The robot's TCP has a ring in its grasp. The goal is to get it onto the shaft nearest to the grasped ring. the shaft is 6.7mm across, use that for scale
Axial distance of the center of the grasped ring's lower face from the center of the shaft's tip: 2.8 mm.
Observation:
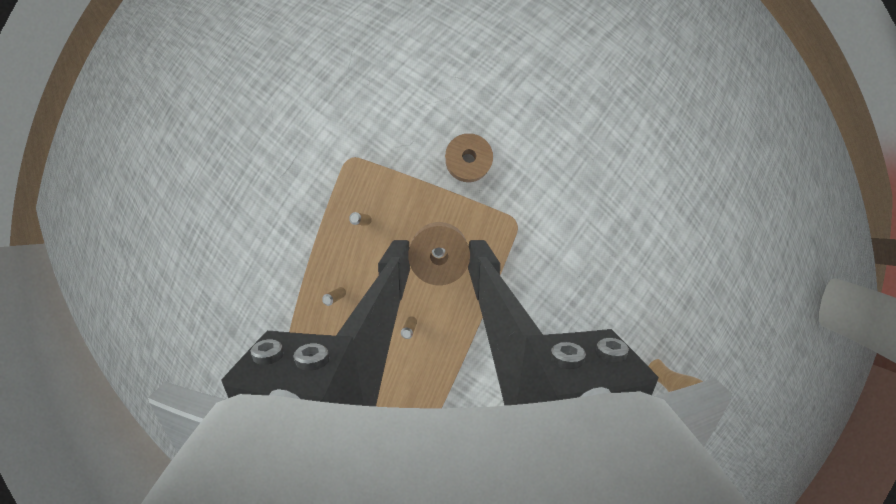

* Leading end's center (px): (439, 250)
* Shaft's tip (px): (438, 251)
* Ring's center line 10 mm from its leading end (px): (439, 255)
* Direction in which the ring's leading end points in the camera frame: [-0.03, -0.26, 0.97]
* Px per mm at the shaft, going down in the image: 2.0
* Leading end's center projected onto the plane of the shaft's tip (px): (439, 249)
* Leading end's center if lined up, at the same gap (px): (438, 251)
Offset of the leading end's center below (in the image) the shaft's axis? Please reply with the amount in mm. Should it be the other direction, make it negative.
-0.8
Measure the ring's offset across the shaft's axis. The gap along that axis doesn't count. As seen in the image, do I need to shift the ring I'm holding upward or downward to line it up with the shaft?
downward
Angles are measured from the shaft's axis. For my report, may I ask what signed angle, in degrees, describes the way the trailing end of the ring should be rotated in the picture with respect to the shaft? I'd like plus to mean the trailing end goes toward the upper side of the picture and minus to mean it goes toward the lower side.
+11°
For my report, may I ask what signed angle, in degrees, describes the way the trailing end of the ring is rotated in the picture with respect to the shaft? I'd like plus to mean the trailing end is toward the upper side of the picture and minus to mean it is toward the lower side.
-11°
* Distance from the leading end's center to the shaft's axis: 0.9 mm
